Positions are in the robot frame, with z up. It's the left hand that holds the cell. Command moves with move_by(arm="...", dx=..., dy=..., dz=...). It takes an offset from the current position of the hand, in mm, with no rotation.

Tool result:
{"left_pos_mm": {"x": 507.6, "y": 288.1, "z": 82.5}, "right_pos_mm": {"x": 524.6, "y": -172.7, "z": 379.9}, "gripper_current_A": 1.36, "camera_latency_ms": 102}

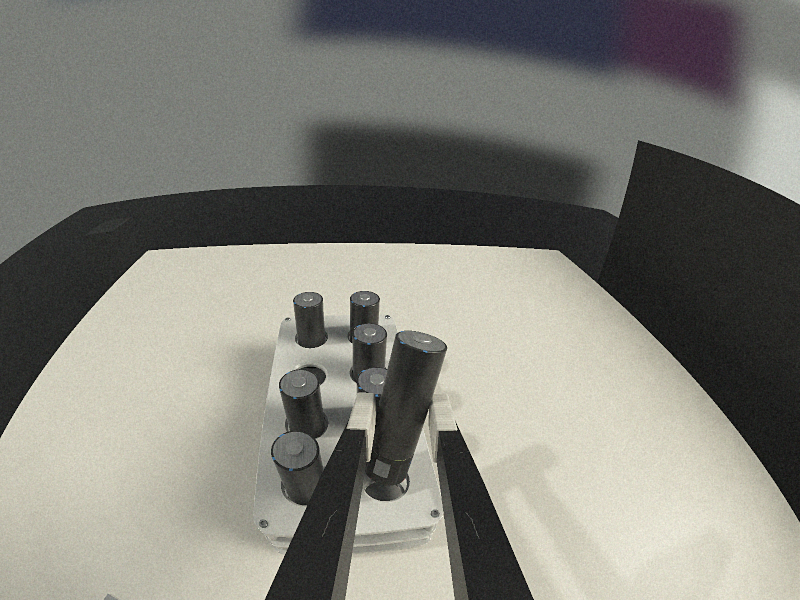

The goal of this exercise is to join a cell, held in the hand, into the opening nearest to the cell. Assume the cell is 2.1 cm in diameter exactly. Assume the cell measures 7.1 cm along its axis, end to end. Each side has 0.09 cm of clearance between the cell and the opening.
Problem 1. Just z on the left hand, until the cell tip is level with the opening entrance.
move_by(arm="left", dx=0.0, dy=0.0, dz=-9.3)
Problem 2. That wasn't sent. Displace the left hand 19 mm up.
move_by(arm="left", dx=0.0, dy=0.0, dz=19.0)
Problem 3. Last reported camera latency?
102 ms
